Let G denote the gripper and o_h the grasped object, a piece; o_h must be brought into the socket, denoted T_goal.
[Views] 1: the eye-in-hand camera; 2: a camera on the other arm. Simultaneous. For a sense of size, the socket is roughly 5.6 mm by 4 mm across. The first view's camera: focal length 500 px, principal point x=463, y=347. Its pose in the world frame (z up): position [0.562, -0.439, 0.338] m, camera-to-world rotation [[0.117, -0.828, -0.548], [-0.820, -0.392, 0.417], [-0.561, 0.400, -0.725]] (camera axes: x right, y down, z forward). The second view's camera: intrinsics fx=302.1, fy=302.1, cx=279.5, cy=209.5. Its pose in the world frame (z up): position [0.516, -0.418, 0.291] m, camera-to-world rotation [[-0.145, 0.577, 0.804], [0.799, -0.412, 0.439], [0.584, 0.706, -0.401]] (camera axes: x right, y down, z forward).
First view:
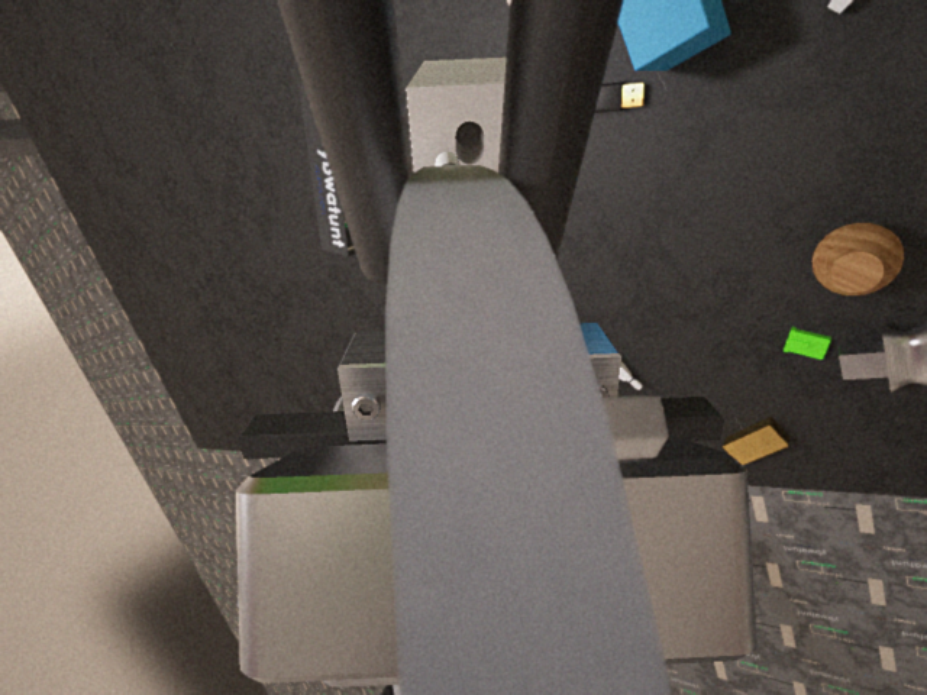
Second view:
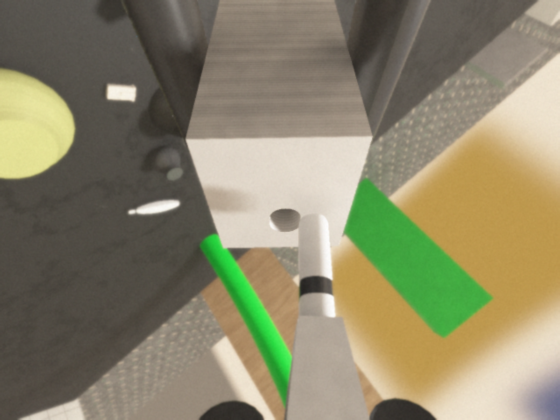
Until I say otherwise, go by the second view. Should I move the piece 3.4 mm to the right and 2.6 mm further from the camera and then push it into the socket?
No. That move goes the wrong way. Tilt the piece's back end 2° to the right, pivoting on its tip. Move the piece 3.4 mm to the left and 2.6 mm further from the camera. Then guide it straight in.

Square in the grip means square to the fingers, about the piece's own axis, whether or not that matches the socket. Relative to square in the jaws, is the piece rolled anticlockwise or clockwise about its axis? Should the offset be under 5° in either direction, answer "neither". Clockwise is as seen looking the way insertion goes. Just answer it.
neither

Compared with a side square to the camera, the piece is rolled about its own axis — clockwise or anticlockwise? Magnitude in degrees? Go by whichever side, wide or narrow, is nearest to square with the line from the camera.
7° clockwise
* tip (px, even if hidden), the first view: x=447, y=169
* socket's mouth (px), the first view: x=469, y=143
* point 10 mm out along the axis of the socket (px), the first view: x=472, y=160
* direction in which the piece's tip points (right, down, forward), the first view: [-0.06, -0.53, 0.85]
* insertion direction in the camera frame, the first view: [-0.02, -0.55, 0.84]
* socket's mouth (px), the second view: x=285, y=220
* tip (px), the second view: x=312, y=223
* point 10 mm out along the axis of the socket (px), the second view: x=287, y=296
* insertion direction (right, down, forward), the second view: [-0.01, -0.82, 0.58]
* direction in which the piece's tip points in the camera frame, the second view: [0.03, -0.83, 0.56]
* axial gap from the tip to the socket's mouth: 2.3 mm
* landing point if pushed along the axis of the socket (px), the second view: x=311, y=207
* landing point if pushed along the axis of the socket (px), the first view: x=447, y=165

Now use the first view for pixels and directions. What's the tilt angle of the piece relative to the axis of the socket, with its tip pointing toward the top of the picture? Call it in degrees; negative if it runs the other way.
-1
